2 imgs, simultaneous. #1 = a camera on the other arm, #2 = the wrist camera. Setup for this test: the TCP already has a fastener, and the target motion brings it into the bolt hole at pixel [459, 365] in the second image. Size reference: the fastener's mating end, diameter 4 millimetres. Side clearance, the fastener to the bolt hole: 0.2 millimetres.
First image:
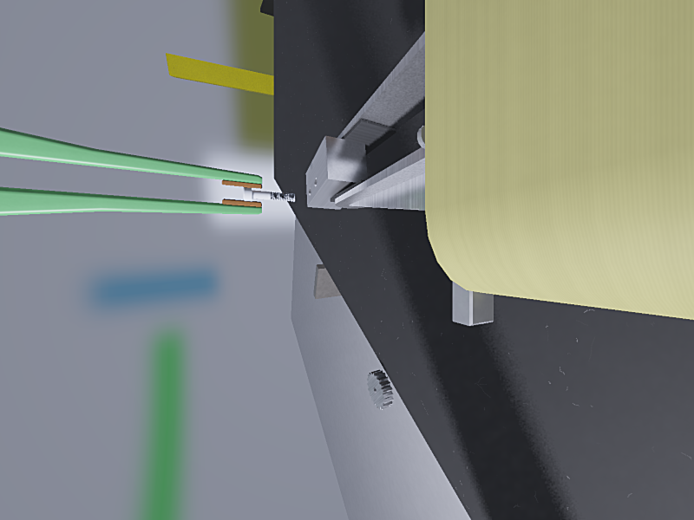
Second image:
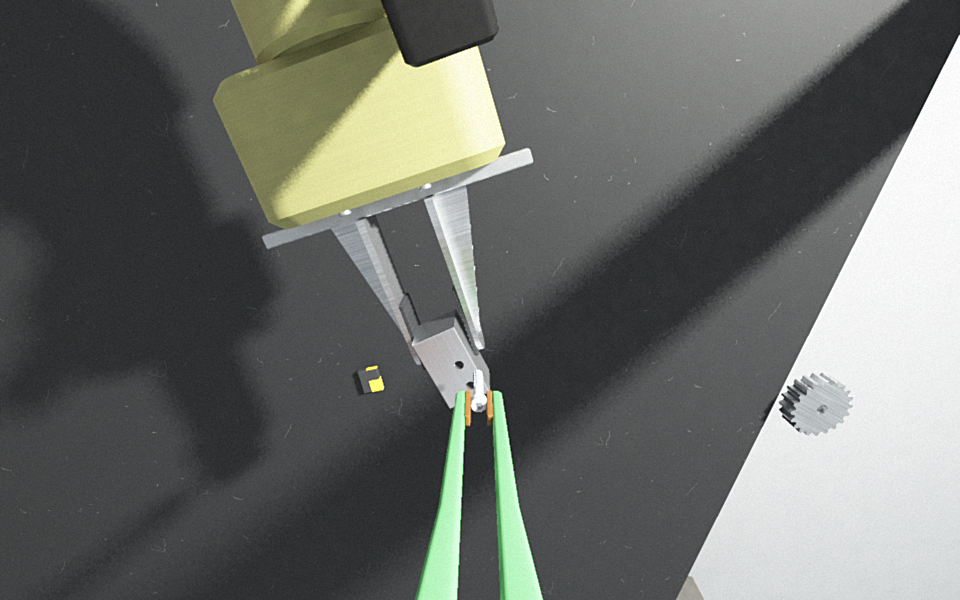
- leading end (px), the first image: (294, 197)
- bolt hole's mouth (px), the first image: (315, 182)
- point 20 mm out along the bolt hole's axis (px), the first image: (274, 177)
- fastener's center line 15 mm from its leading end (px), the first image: (262, 195)
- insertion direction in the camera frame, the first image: [0.92, -0.01, 0.39]
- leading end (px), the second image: (477, 373)
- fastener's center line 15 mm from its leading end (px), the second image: (478, 393)
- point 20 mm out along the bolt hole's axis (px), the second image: (457, 390)
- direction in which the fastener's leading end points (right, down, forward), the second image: [-0.02, -0.37, 0.93]
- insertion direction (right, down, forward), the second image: [0.00, -0.37, 0.93]
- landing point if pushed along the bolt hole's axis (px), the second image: (477, 361)
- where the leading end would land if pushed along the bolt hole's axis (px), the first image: (315, 199)
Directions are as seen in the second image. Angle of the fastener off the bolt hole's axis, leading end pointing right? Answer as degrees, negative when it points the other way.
-1.2
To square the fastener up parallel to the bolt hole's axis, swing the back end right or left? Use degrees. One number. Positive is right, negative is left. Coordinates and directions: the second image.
-1.2
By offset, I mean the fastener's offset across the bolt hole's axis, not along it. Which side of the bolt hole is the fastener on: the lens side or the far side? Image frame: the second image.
the lens side
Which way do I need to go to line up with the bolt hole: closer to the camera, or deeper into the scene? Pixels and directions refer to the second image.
Deeper into the scene.
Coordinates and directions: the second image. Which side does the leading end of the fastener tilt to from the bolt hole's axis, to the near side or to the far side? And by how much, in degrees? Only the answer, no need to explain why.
far side, 0.2°
